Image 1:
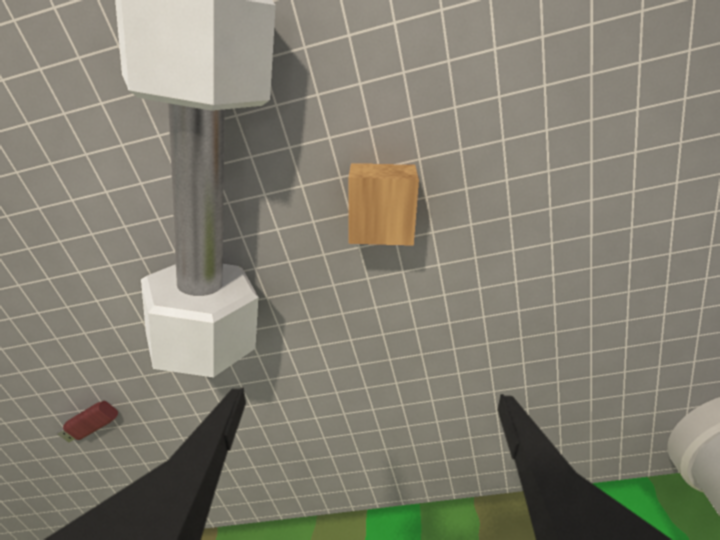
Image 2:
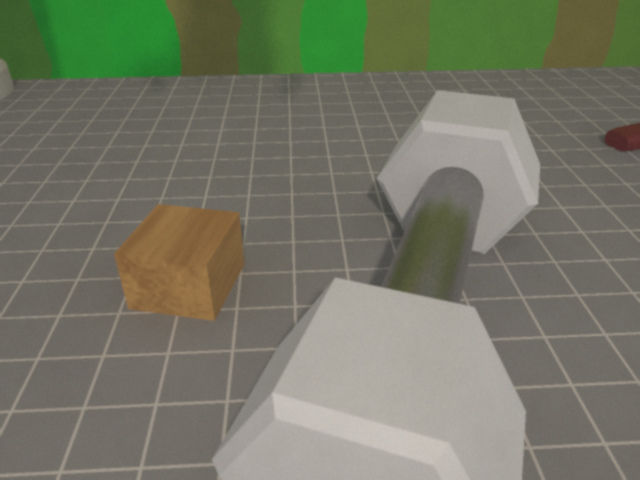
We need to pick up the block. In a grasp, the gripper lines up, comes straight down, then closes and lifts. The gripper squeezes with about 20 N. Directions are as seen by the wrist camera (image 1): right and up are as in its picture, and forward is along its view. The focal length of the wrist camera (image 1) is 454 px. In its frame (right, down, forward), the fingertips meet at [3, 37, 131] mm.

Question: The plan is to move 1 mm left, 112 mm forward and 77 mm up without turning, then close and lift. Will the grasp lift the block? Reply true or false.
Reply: true

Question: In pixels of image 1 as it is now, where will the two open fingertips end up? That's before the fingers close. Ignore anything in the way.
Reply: [296, 195] and [432, 196]

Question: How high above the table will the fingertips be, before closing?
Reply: 9 mm
